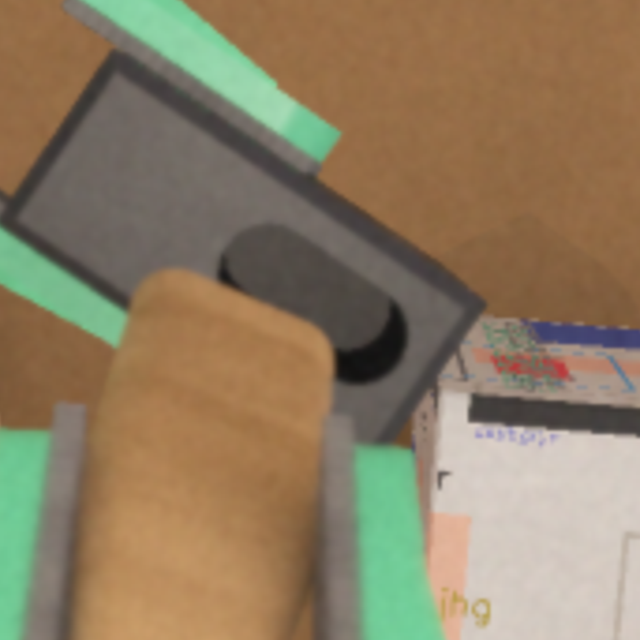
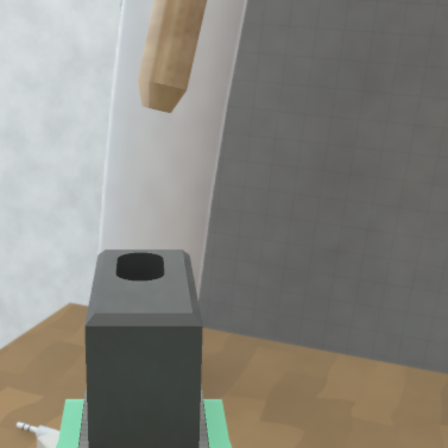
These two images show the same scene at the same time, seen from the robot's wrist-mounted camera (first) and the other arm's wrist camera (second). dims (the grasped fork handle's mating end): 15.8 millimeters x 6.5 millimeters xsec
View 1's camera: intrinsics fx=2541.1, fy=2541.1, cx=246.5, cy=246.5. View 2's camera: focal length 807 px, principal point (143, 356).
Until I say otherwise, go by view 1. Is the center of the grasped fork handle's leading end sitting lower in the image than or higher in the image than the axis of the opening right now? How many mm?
higher, 1 mm
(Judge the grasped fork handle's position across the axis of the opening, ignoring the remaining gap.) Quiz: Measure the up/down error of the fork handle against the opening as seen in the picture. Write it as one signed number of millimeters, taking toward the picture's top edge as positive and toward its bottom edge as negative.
+1 mm
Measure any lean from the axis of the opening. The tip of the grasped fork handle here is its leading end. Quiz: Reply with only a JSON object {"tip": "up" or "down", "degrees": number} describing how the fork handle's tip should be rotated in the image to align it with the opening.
{"tip": "down", "degrees": 13}
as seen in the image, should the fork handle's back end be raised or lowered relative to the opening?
it should be raised.
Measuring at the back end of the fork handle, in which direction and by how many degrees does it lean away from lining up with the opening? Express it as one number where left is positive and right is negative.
+2°
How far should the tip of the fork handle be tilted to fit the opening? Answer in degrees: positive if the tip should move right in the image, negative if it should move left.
-2°
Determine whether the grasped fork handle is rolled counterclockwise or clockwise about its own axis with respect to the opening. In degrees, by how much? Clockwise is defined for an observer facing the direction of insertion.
counterclockwise, 10 degrees
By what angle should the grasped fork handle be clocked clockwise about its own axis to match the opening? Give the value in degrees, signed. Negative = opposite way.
10
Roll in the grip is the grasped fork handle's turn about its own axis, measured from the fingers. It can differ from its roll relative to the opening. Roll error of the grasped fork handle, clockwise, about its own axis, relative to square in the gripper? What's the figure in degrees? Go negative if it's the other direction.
21
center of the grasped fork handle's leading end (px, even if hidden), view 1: (235, 318)
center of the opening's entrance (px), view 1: (313, 304)
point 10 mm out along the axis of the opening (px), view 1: (315, 313)
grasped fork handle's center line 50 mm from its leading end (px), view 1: (186, 588)
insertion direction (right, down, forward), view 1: [0.01, -0.05, 1.00]
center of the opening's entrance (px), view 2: (140, 266)
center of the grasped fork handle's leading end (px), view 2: (156, 109)
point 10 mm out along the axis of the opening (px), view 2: (140, 213)
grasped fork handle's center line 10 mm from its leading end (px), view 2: (169, 47)
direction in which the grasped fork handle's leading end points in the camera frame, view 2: [-0.22, 0.93, 0.30]
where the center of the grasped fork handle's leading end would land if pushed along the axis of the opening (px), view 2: (155, 275)
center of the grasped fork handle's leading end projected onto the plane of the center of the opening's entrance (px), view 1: (240, 292)
